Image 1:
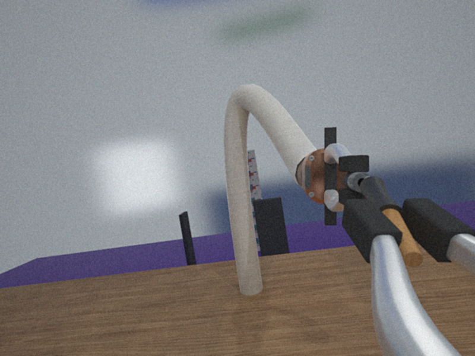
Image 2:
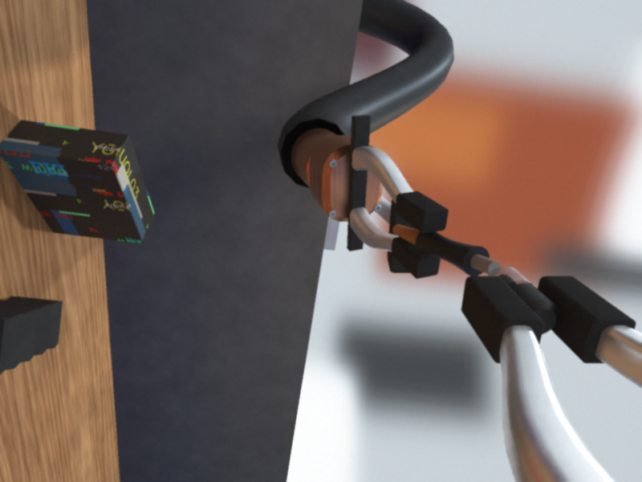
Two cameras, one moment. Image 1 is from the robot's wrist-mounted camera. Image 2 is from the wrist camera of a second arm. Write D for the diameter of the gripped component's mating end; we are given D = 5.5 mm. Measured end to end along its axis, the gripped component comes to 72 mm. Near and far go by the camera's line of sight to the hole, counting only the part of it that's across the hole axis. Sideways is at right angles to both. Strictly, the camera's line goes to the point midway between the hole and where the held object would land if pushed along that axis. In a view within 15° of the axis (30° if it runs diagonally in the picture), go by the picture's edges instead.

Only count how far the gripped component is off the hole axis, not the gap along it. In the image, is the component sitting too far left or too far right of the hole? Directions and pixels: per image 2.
Right

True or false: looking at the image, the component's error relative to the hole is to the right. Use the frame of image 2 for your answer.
True

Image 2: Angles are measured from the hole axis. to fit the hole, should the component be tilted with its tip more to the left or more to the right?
left

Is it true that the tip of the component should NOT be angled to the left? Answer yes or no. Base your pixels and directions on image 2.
no
